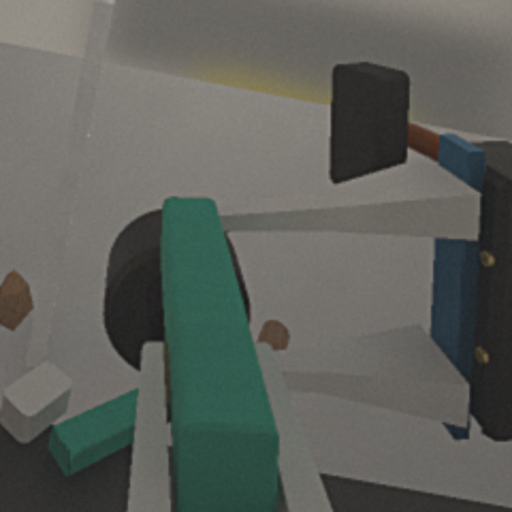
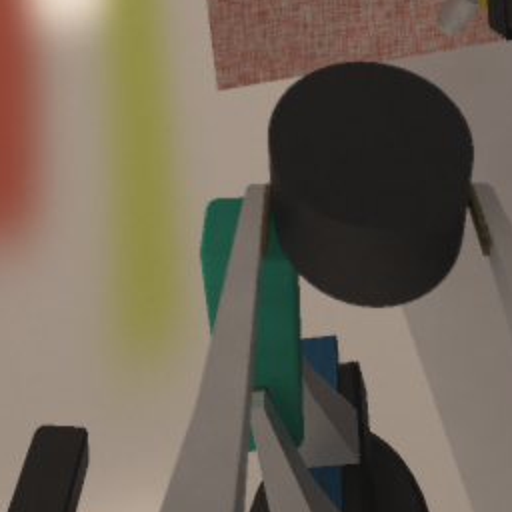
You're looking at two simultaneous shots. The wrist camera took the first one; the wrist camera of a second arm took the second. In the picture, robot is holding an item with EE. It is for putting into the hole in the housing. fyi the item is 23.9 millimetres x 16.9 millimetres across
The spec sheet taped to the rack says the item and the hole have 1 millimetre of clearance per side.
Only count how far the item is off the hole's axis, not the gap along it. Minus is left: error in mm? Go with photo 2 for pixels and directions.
-29.5 mm

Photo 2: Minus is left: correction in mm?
29.5 mm

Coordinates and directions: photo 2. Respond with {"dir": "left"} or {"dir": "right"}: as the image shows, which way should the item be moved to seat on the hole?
{"dir": "right"}

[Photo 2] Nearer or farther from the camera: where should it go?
farther

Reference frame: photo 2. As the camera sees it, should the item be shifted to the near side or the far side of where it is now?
the far side

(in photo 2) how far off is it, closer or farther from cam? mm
closer, 2.3 mm
